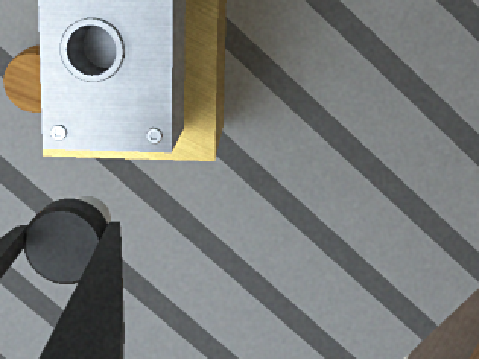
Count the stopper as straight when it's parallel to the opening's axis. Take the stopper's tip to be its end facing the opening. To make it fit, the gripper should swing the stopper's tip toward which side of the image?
Left

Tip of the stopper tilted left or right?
Right

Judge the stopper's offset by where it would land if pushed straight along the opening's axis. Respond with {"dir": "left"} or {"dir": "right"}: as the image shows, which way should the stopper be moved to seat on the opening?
{"dir": "left"}

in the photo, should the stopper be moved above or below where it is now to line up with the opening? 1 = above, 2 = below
1
